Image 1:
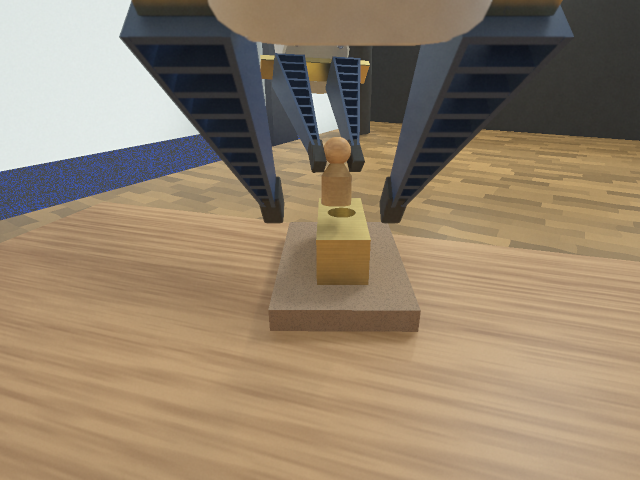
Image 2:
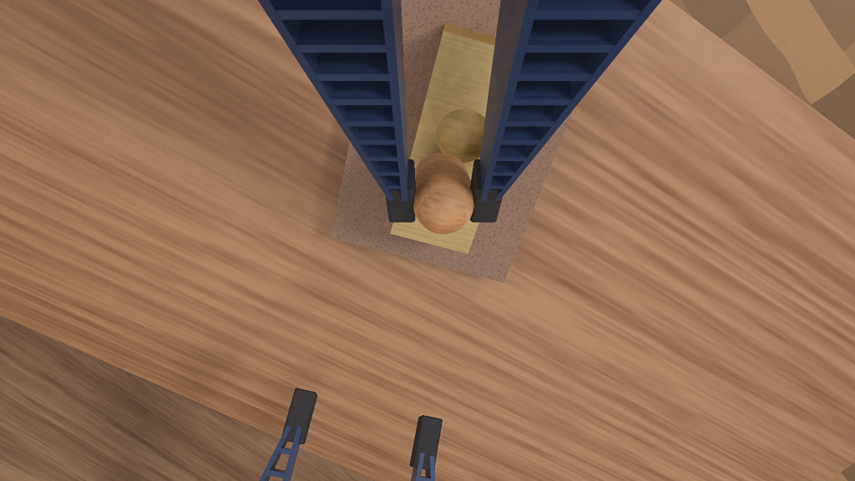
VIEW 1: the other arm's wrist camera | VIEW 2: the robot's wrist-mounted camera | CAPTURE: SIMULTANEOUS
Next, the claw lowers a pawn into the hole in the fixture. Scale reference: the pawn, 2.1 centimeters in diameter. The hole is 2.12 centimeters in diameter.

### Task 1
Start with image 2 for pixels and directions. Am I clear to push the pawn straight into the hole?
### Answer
No. Swing the pawn's rear end 3° left and 10° to the far side, pivoting on its leading end. Shift the pawn 8.1 mm right and 13.7 mm to the near side. Then guide it straight in.
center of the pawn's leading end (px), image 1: (336, 204)
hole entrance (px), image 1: (341, 212)
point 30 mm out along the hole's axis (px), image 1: (342, 173)
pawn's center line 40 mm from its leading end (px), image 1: (337, 145)
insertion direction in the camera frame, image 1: [0.01, 0.91, 0.42]
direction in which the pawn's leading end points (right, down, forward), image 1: [-0.01, 0.97, 0.26]
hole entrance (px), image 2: (463, 136)
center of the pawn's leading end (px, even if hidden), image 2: (440, 180)
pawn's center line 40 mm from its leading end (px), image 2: (443, 206)
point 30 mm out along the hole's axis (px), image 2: (464, 161)
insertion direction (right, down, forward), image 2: [0.06, -0.47, 0.88]
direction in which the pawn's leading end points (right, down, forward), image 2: [0.00, -0.32, 0.95]
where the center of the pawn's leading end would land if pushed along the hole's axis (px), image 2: (441, 169)
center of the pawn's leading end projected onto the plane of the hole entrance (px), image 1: (336, 220)
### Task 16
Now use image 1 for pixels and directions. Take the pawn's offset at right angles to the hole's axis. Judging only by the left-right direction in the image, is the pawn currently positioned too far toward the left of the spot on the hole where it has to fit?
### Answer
Yes
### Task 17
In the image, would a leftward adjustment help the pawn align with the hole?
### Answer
No
